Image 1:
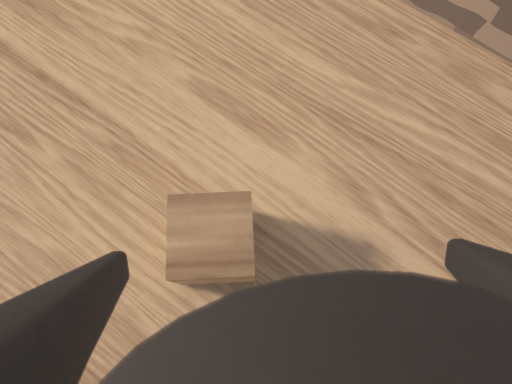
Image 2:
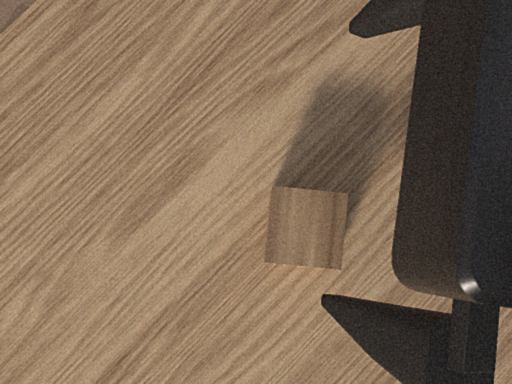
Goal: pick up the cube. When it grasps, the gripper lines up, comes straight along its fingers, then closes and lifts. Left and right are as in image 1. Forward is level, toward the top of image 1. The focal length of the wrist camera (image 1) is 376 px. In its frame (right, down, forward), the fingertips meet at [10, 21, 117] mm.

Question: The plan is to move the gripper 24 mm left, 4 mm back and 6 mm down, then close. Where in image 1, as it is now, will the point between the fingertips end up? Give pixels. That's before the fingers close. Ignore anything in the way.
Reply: [211, 273]

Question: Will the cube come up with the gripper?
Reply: No

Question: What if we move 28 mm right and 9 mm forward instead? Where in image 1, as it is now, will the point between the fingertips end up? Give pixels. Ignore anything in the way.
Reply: [373, 228]

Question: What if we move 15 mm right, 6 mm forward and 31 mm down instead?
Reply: [318, 252]

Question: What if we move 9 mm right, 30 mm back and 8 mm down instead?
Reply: [316, 361]

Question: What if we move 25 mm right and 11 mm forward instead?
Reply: [365, 224]

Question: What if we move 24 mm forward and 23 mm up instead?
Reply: [292, 157]
